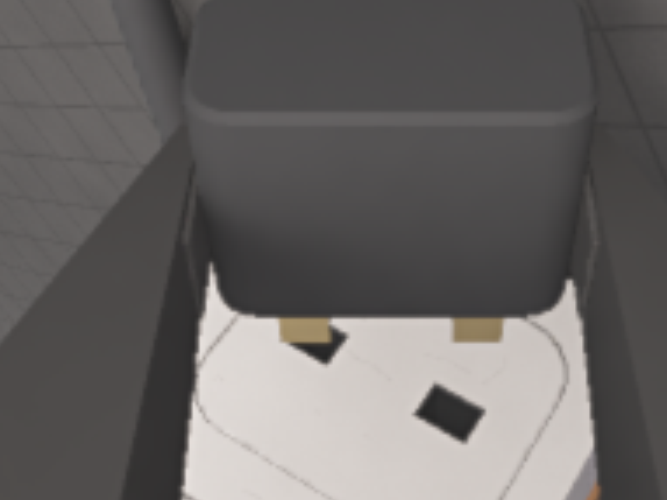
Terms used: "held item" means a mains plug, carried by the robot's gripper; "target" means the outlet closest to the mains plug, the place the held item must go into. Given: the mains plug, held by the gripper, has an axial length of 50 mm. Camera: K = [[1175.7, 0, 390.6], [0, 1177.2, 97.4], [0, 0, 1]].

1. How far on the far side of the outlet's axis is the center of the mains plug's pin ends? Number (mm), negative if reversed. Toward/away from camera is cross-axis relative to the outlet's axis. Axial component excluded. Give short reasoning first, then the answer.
Leading end at [391, 331], outlet at [380, 374]
Gap along the axis ≈ 11.5 mm
Pushed straight in, it lands at [393, 375]
Its miss has a component of 2.7 px closer to the camera
Scale that way ≈ 6.56 px/mm
Offset = 2.7 / 6.56 = 0.4 mm
So: -0.4
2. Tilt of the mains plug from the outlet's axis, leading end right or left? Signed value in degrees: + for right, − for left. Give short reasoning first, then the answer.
Leading end at [391, 331]
50 mm back along its center line: [391, 46]
If it were straight, that would be at [374, 65]
The difference has a component of 18.6 px right
At about 10.1 px/mm, that's 18.6 / 10.1 = 1.8 mm
Its rear end leans asin(1.8 / 50) = 2° that way, so its leading end points left
So: -2
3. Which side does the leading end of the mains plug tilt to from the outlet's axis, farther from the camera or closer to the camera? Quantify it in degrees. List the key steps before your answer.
If it were straight, the mains plug would be seen about 31° from end-on
It's seen about 34° from end-on
Its rear end leans 34 - 31 = 3° farther from the camera, so its leading end points closer to the camera
So: closer, 3 deg
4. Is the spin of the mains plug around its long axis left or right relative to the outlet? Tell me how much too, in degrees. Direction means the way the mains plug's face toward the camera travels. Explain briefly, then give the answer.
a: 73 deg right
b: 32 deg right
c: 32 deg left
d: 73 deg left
Across its leading end, its midline runs from [282, 331] to [500, 331]
Matched to the outlet, that would run from [302, 283] to [486, 383]
So it's rolled about 32° right
So: b
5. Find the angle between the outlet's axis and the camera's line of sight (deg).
29 deg
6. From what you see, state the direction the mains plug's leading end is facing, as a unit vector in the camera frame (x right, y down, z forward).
[0.00, 0.71, 0.71]
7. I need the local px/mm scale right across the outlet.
7.3
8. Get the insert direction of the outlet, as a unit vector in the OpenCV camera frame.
[0.03, 0.67, 0.74]
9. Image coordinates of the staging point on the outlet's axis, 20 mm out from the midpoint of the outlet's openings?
[374, 294]
